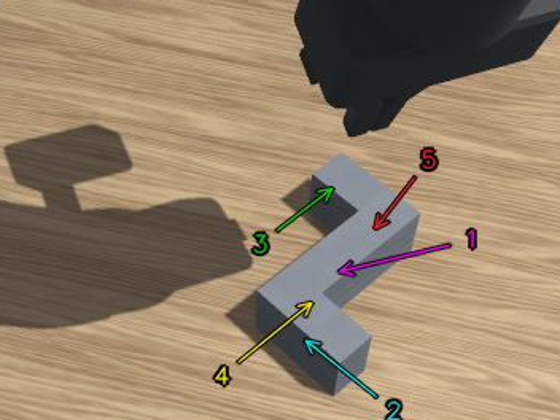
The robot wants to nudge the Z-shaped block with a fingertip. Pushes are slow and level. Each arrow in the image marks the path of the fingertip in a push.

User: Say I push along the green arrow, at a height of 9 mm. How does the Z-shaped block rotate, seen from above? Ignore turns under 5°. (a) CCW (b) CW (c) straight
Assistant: b
